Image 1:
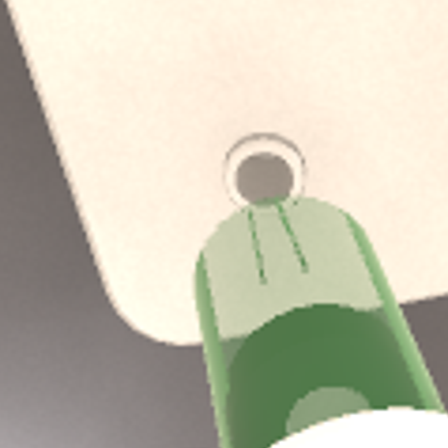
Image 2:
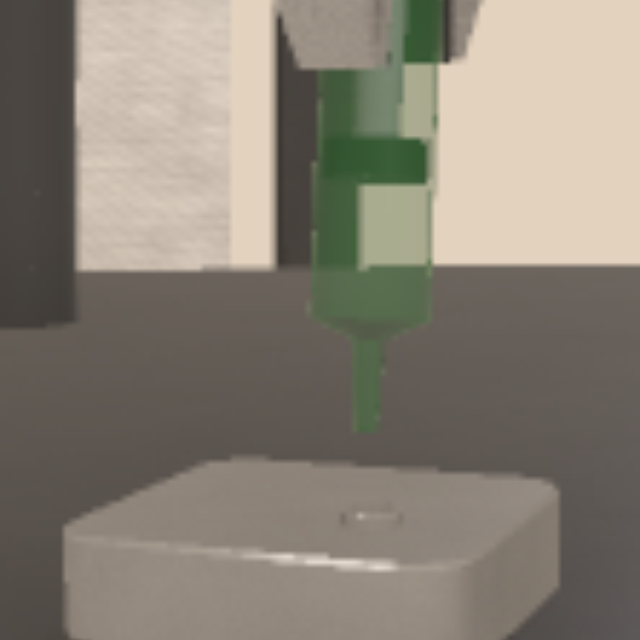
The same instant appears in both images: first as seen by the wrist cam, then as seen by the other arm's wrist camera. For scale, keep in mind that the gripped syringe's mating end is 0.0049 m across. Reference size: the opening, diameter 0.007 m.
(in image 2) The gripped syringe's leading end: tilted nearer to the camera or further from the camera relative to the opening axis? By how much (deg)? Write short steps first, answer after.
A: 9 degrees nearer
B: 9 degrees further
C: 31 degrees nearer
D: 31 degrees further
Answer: If it were straight, the gripped syringe would be seen about 79° from end-on
It's seen about 88° from end-on
Its back end leans 88 - 79 = 9° further from the camera, so its leading end points nearer to the camera
So: A
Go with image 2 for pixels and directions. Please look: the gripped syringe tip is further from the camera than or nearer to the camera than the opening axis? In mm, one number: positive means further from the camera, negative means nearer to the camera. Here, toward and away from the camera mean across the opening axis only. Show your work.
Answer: Image 2: leading end at (365, 431), opening at (371, 508)
Image 1: leading end at (266, 214), opening at (264, 179)
Let g be the gap along the axis, d the offset away from image 2's camera, and s the offset to the right in image 2
s ≈ -0.8 mm
In image 2 it looks 12.1 mm out along the axis: 0.97 g + 0.22 d = 12.1
In image 1 it looks 0.4 mm across the axis (right is positive): 0.79 d + 0.61 s = 0.4
Solving: g = 12.2 mm, d = 1.1 mm
So: 1.1
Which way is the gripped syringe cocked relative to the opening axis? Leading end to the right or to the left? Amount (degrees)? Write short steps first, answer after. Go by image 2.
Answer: Leading end at (365, 431)
50 mm back along its center line: (377, 114)
If it were straight, that would be at (364, 111)
The difference has a component of 13.0 px to the right
At about 6.4 px/mm, that's 13.0 / 6.4 = 2.0 mm
Its back end leans asin(2.0 / 50) = 2° that way, so its leading end points to the left
So: 2 degrees left
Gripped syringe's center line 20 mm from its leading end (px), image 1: (290, 293)
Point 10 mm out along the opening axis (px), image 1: (262, 216)
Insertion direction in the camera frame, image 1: [-0.05, -0.53, 0.85]
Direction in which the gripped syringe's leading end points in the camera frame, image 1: [-0.19, -0.48, 0.86]
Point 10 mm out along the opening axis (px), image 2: (371, 446)
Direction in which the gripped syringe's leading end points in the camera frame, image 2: [-0.04, 1.00, 0.03]
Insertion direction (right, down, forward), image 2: [-0.01, 0.98, 0.18]
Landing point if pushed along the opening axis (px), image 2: (366, 506)
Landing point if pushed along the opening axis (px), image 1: (268, 169)
